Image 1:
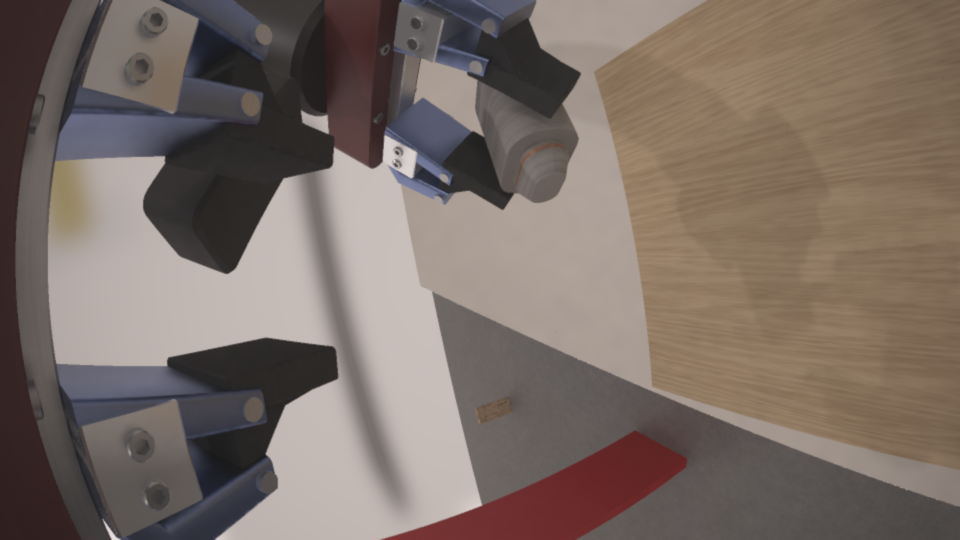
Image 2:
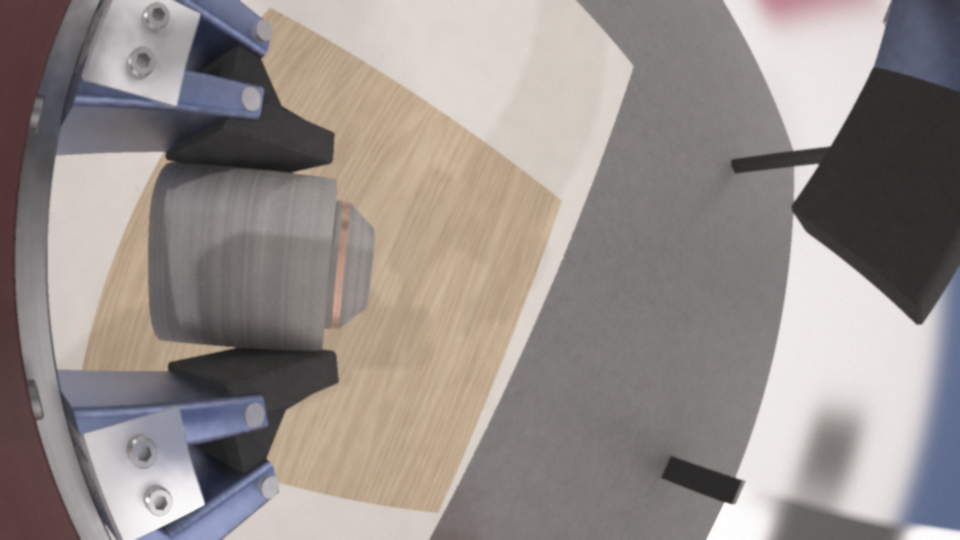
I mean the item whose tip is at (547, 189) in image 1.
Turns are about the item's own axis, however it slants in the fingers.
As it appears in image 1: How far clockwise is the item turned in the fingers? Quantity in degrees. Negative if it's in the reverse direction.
-12
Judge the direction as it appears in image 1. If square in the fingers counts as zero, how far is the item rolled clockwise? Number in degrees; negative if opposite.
-12
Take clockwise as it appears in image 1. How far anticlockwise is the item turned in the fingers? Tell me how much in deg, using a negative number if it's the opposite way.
12
